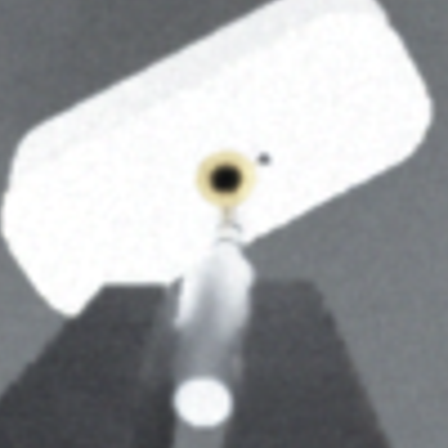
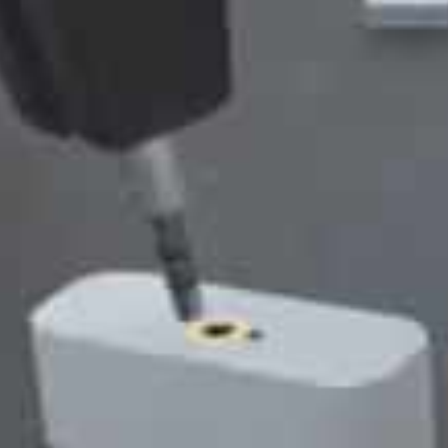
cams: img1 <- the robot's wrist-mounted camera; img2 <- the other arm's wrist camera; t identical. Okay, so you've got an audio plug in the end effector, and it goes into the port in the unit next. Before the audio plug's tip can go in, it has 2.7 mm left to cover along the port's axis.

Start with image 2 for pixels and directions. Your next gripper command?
Swing the audio plug's back end 9 degrees right and 3 degrees towards the camera, pivoting on its tip. Move the audio plug 2.9 mm right and 1.9 mm away from the camera. Then slide it straight in.
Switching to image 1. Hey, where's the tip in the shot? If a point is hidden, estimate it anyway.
(231, 217)
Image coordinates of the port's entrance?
(226, 179)
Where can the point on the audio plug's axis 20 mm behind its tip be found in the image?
(216, 314)
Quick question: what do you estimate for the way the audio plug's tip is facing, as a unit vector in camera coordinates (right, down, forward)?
[0.00, -0.40, 0.92]
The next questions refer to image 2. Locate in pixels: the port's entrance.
(218, 330)
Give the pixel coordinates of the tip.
(192, 318)
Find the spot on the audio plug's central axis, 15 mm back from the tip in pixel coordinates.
(157, 197)
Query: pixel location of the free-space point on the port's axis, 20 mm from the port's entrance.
(202, 168)
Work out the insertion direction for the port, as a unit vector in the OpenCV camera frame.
[0.07, 0.90, 0.43]
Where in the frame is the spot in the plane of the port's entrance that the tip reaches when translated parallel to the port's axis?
(194, 340)
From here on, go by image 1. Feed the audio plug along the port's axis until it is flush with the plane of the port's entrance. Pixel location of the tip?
(229, 208)
